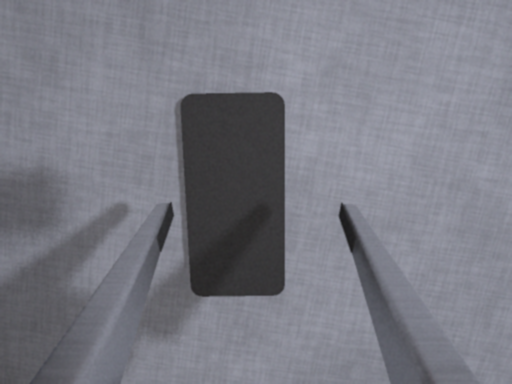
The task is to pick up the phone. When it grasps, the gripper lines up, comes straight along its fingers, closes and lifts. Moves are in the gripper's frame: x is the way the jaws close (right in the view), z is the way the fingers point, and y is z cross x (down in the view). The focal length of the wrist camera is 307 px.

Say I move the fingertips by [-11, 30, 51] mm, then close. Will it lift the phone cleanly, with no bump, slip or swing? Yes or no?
Yes

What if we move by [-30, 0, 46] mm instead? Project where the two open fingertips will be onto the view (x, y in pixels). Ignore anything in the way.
[140, 161] and [272, 161]

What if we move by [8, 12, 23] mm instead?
[199, 200] and [341, 200]

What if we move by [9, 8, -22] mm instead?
[185, 254] and [369, 255]

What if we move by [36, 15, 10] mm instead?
[250, 219] and [400, 220]

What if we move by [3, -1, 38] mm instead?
[192, 166] and [330, 166]

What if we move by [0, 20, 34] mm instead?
[190, 199] and [321, 200]

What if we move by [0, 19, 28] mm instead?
[188, 204] and [324, 205]

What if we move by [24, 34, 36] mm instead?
[231, 215] and [356, 216]
